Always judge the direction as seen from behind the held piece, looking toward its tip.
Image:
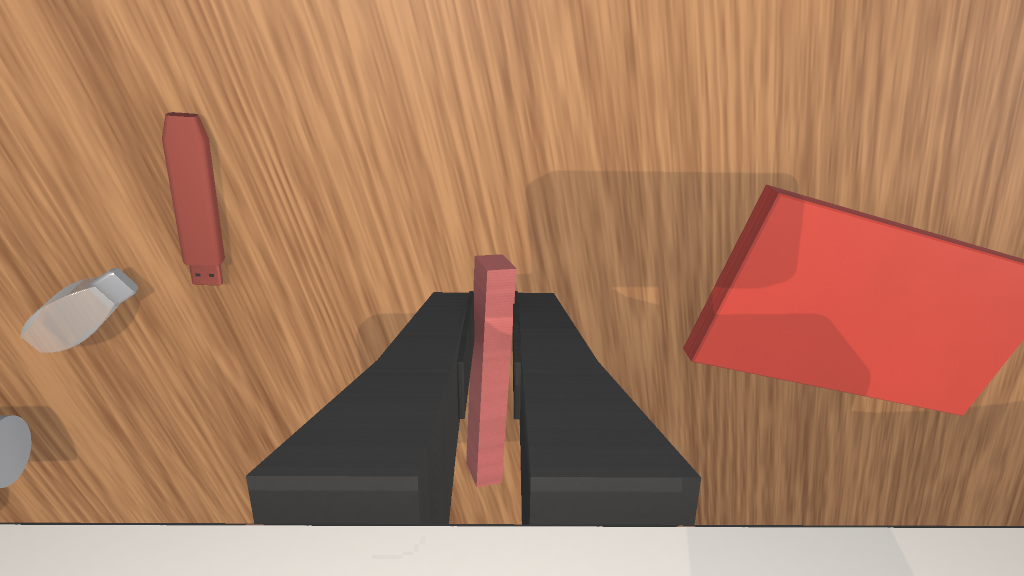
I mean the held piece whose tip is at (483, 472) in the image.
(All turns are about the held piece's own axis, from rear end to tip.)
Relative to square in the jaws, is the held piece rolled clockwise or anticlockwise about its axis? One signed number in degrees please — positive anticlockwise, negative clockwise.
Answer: 19.1
